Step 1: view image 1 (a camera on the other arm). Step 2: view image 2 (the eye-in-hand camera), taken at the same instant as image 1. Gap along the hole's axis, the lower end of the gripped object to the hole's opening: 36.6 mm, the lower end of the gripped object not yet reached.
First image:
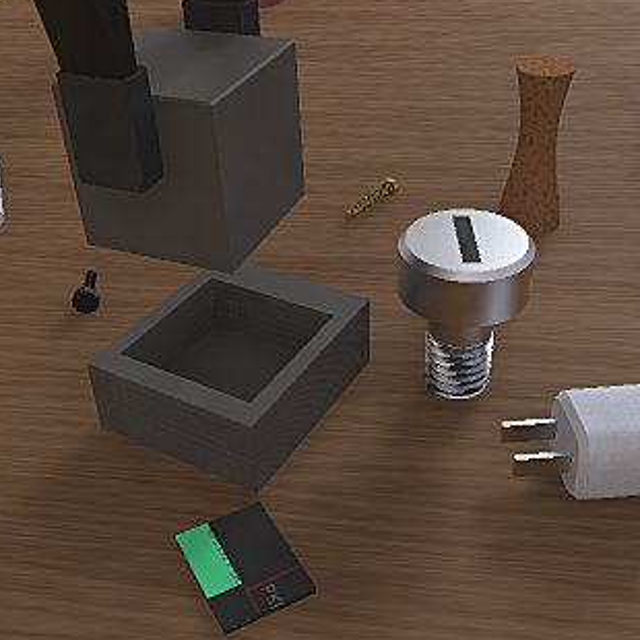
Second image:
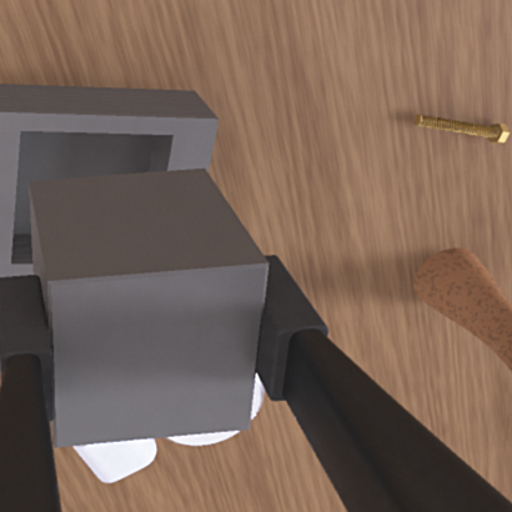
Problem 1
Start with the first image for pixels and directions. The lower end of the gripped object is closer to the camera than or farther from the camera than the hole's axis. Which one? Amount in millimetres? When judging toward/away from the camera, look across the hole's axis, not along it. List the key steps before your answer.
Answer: The first image: leading end at (200, 220), hole at (229, 334)
The second image: leading end at (116, 249), hole at (89, 201)
Let g be the gap along the axis, d the offset away from the first image's camera, and s the offset to the right in the first image
s ≈ -4.4 mm
In the first image it looks 31.8 mm out along the axis: 0.81 g + 0.59 d + 0.01 s = 31.8
In the second image it looks 2.3 mm across the axis (right is positive): 0.96 d + 0.27 s = 2.3
Solving: g = 36.7 mm, d = 3.6 mm
Final answer: Farther, 3.6 mm
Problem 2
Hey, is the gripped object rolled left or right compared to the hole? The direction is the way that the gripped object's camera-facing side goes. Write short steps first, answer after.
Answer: Across its leading end, its midline runs from (135, 208) to (269, 232)
Matched to the hole, that would run from (140, 204) to (264, 237)
So it's rolled about 7° right
Final answer: Right
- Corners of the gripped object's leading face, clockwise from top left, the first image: (91, 245), (174, 175), (302, 196), (231, 274)
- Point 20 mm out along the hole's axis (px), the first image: (222, 276)
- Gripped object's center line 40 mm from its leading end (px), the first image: (180, 78)
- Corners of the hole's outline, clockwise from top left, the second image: (20, 130), (173, 135), (151, 265), (10, 263)
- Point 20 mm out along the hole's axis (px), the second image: (101, 235)
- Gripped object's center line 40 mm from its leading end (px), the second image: (150, 347)
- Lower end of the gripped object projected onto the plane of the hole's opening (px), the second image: (91, 184)
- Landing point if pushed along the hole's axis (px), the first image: (213, 328)
